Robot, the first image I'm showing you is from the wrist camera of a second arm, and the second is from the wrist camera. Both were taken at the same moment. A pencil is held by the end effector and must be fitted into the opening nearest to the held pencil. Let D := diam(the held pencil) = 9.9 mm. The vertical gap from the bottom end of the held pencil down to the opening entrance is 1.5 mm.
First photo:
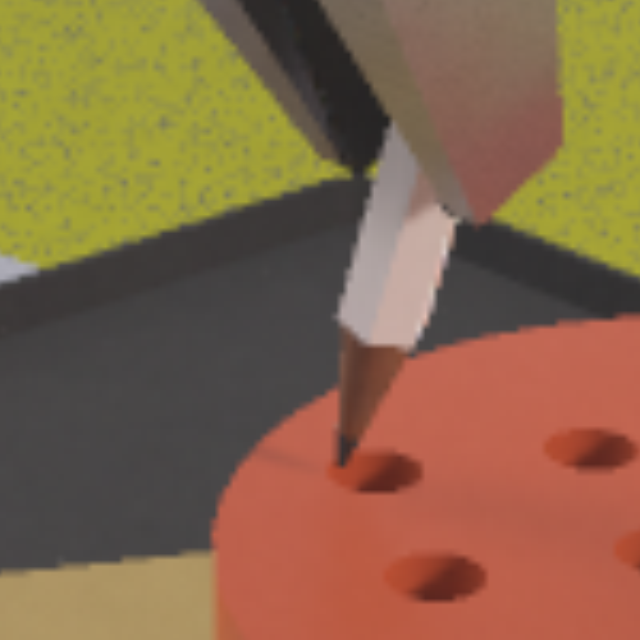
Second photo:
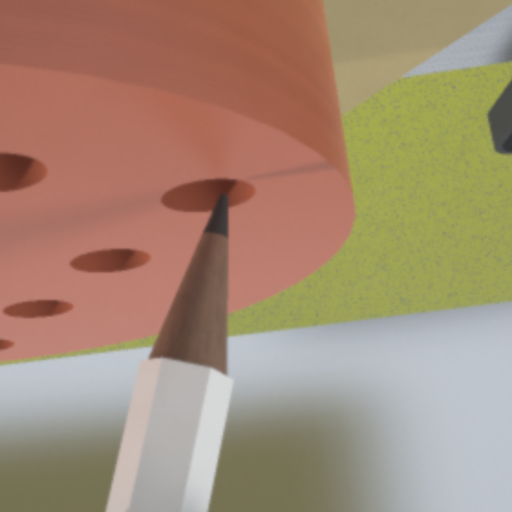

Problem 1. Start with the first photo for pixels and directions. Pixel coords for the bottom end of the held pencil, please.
(340, 465)
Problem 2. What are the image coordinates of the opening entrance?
(375, 471)
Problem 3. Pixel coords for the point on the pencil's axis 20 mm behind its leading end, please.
(382, 317)
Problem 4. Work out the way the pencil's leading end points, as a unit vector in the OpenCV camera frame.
[-0.24, 0.64, 0.73]
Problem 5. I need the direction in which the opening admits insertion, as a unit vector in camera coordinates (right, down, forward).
[-0.02, 0.81, 0.59]
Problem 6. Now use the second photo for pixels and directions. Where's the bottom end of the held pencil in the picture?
(224, 195)
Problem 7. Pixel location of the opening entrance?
(208, 196)
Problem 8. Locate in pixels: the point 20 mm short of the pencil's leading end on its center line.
(185, 374)
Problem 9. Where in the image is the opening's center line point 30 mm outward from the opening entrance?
(238, 465)
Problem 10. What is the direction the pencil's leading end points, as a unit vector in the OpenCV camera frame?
[0.20, -0.94, 0.27]
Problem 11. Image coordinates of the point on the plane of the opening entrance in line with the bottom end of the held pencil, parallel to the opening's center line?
(222, 182)
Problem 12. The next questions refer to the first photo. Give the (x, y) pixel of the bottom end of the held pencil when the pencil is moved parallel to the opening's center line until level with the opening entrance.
(340, 477)
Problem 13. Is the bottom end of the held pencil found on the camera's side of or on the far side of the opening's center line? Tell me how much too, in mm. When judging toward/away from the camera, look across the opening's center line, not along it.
1.6 mm to the camera's side
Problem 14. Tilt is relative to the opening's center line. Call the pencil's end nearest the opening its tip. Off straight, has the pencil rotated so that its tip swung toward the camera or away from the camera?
Away from the camera
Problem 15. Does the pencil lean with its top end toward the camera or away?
toward
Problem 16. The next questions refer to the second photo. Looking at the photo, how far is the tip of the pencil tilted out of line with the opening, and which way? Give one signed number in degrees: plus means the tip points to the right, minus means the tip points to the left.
17.7°
